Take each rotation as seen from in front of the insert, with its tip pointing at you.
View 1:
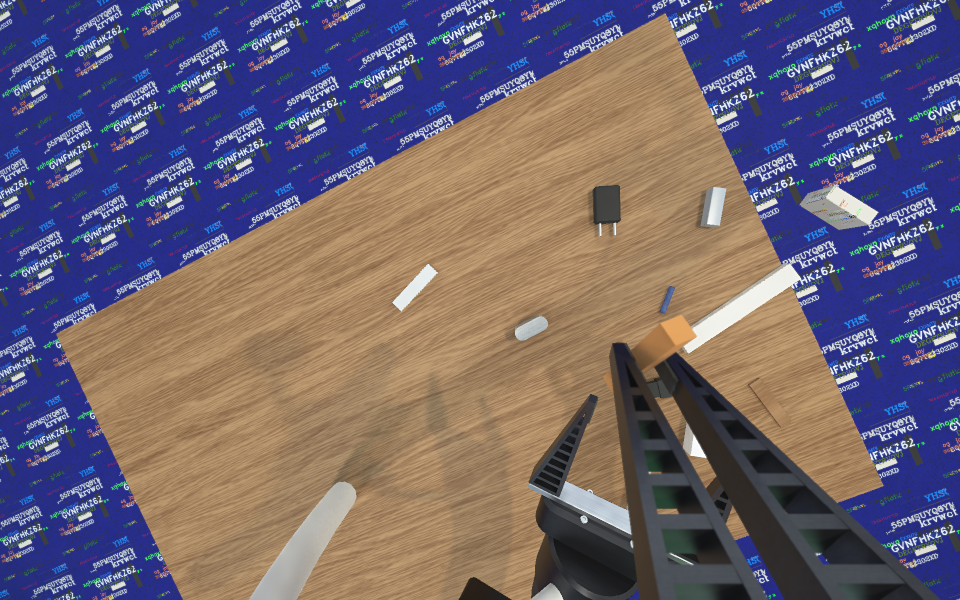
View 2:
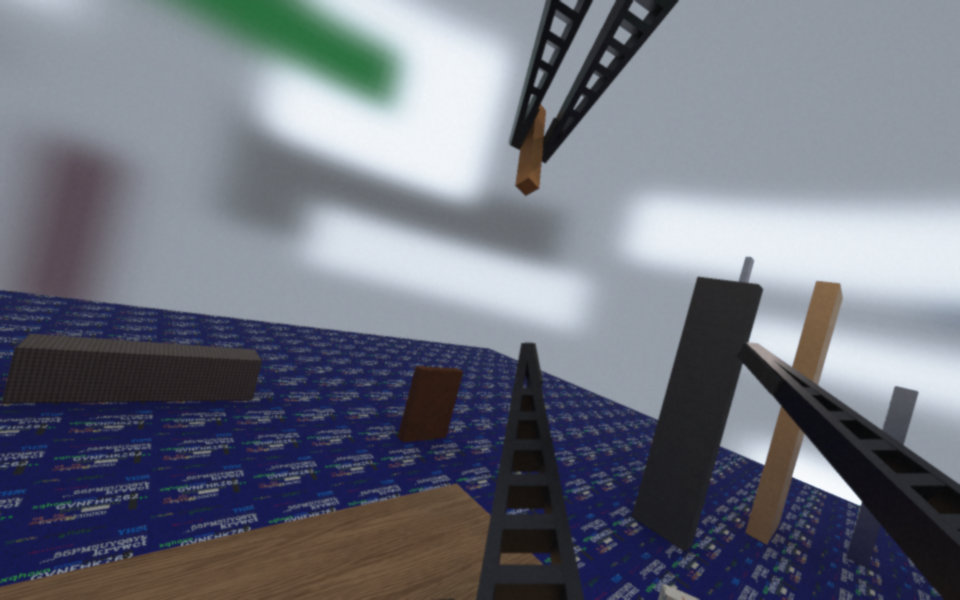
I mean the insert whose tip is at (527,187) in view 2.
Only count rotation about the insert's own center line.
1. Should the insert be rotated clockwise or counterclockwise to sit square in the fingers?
counterclockwise
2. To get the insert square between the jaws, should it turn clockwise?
no
